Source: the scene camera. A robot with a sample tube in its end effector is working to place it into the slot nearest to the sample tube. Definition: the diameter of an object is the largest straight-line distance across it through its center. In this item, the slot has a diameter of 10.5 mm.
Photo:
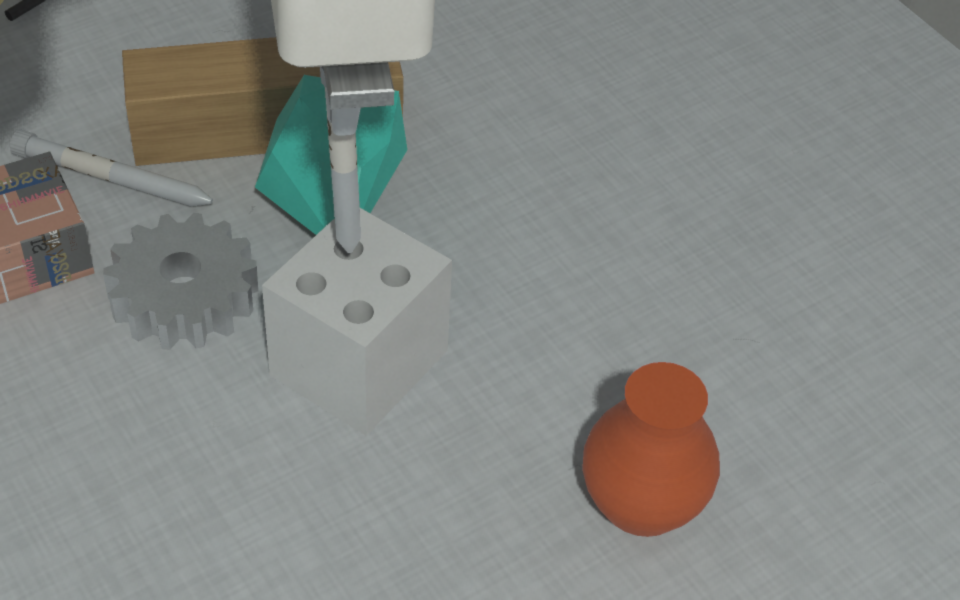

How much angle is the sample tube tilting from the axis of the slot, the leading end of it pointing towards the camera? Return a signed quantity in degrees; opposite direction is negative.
-1

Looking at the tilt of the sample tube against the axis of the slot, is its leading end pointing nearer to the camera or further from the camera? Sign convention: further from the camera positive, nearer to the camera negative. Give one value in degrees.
1
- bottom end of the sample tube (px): (349, 250)
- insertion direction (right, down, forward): [-0.05, 0.65, 0.76]

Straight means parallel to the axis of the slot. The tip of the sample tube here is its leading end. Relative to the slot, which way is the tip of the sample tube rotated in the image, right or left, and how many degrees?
Right, 2 degrees

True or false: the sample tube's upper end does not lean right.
true
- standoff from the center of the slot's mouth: 5.7 mm
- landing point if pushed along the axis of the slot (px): (349, 261)
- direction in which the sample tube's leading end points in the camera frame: [-0.02, 0.63, 0.77]
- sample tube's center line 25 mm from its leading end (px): (346, 201)
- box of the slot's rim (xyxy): [333, 237, 363, 259]

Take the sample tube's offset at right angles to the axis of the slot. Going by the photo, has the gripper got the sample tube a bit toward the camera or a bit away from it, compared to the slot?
A bit toward the camera, 6.2 mm.

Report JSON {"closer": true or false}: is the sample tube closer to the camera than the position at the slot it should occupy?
{"closer": true}
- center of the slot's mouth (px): (348, 248)
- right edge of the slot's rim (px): (363, 248)
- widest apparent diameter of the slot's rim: 30 px
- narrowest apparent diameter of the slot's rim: 22 px
